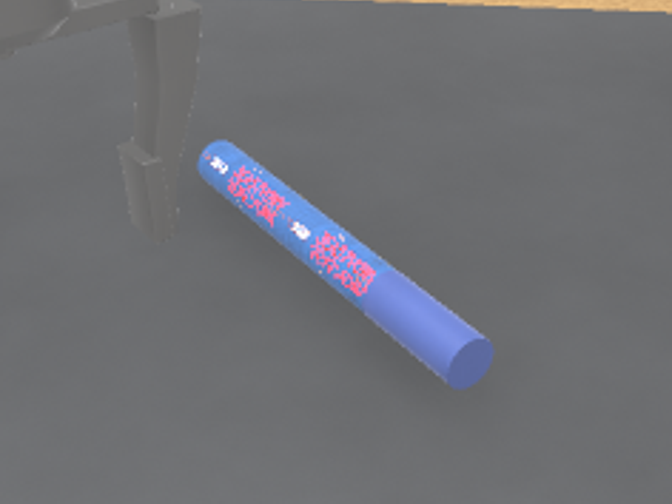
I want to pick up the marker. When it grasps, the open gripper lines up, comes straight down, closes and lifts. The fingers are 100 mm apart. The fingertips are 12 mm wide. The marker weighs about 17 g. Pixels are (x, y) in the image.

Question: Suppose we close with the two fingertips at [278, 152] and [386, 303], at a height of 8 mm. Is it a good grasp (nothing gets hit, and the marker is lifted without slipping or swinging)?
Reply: No.
